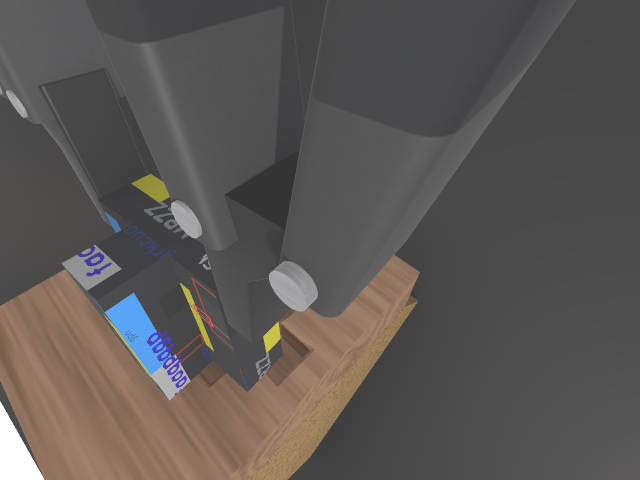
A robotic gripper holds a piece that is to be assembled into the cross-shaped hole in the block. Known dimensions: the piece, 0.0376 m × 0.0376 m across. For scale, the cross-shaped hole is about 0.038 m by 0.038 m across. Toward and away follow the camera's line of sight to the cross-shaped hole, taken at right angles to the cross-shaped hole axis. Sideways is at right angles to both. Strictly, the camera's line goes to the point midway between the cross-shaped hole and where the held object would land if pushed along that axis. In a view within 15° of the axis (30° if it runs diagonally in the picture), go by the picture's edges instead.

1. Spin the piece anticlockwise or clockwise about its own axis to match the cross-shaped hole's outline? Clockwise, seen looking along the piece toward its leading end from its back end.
Clockwise
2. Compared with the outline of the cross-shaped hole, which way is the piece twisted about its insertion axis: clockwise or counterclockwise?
It's twisted counterclockwise.
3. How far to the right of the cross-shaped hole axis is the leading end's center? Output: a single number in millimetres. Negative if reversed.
-10
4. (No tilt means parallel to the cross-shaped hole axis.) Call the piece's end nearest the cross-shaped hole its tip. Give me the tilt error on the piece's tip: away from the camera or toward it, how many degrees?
Toward the camera, 6°
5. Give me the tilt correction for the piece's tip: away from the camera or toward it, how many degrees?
Away from the camera, 6°
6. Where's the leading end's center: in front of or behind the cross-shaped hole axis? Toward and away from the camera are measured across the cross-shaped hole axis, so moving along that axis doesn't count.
In front
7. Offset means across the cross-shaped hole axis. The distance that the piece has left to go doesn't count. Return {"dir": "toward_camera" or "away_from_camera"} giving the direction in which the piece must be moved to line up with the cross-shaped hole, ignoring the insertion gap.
{"dir": "away_from_camera"}
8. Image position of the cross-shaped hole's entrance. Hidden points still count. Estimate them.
[250, 320]
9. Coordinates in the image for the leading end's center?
[216, 330]
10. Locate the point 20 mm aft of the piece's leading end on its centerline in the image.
[199, 283]
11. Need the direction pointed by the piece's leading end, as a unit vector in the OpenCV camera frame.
[0.00, 0.72, 0.69]
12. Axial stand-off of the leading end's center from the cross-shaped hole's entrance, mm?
8 mm
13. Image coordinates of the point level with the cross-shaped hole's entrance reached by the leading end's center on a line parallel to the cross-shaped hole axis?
[222, 342]
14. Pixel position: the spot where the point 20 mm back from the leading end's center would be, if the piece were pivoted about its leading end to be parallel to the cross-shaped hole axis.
[198, 291]
